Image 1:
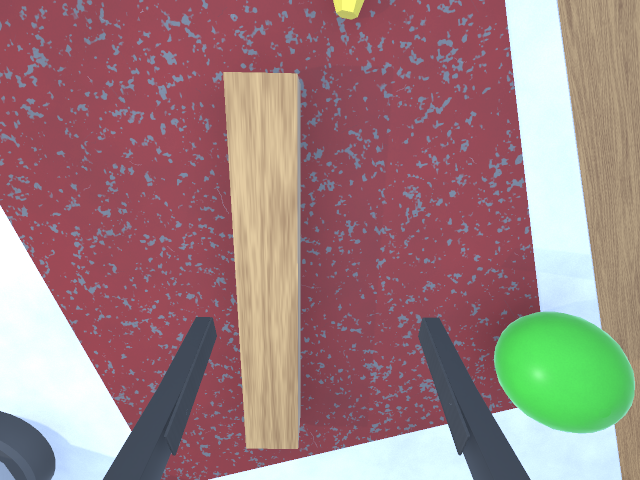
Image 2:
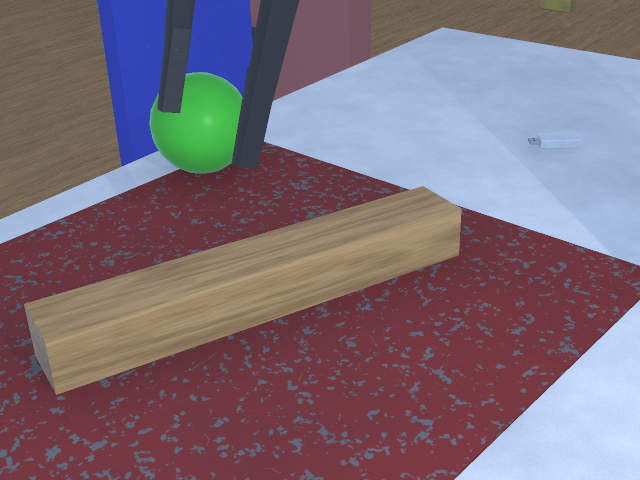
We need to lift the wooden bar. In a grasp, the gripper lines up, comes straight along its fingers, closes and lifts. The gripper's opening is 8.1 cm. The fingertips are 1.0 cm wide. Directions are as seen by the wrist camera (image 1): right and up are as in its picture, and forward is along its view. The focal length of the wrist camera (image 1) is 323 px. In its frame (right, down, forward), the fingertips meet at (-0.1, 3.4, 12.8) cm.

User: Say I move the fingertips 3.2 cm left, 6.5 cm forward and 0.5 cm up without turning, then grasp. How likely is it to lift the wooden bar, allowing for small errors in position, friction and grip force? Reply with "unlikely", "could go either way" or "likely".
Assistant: likely

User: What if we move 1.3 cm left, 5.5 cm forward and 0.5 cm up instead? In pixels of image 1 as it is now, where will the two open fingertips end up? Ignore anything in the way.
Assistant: (223, 292) and (366, 292)
